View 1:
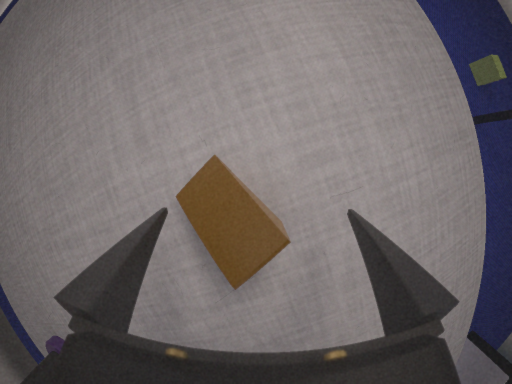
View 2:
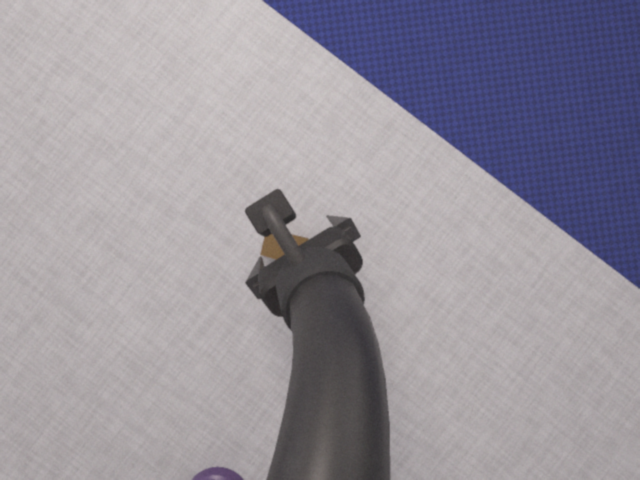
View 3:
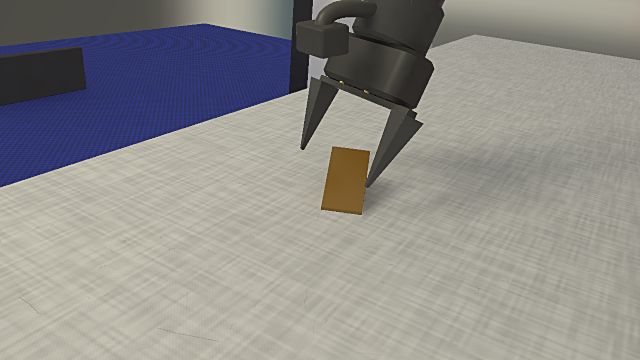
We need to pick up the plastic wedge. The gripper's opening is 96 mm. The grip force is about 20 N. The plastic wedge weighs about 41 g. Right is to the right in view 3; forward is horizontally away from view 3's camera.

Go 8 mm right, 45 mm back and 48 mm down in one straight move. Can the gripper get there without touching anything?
No.
